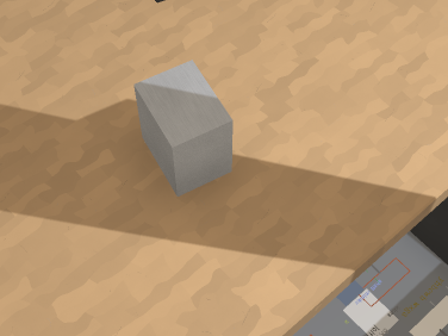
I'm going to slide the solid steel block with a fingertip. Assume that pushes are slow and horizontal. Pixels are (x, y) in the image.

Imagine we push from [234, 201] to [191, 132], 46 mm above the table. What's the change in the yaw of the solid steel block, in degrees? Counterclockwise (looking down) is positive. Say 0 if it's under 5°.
0
